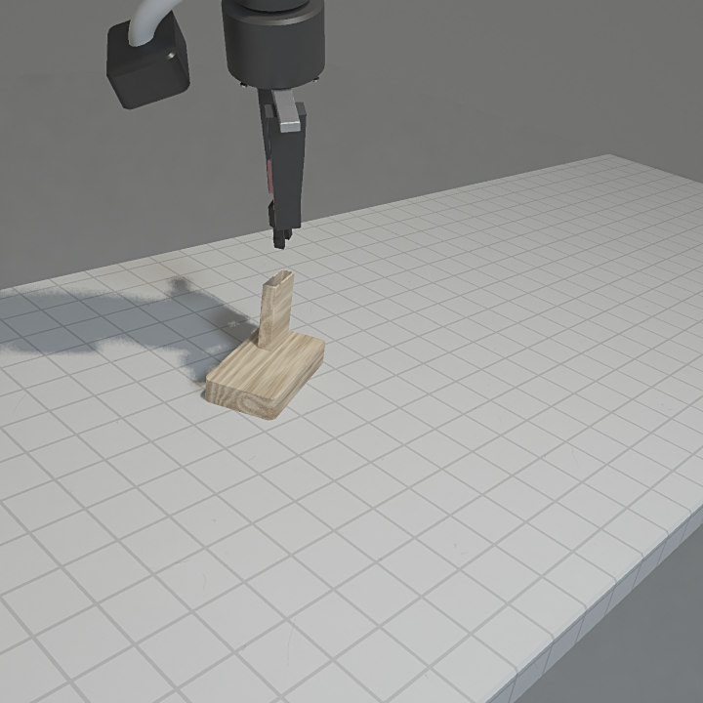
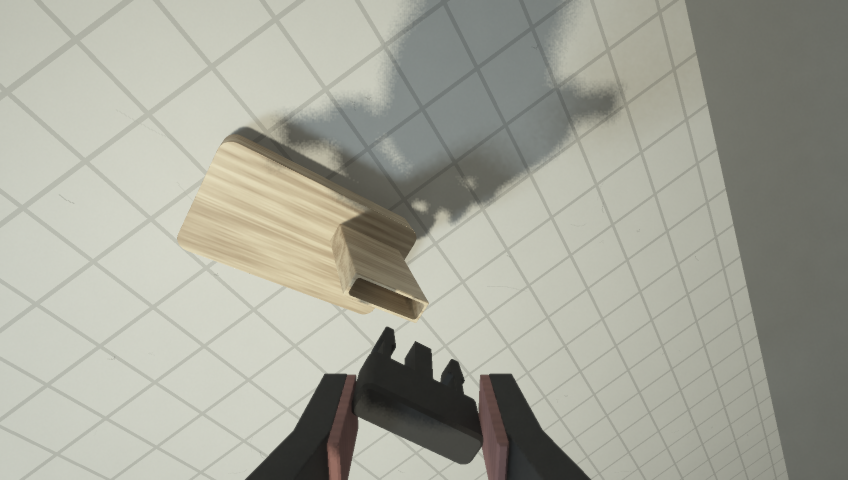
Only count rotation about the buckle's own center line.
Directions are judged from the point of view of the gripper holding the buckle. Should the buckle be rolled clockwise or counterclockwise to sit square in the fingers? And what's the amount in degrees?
29° counterclockwise
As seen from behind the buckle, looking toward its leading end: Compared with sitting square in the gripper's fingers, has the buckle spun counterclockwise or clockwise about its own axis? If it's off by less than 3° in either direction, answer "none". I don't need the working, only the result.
Clockwise
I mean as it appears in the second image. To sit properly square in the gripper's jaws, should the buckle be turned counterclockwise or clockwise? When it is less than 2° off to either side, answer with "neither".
Counterclockwise
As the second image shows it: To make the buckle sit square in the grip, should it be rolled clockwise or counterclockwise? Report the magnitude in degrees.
29° counterclockwise
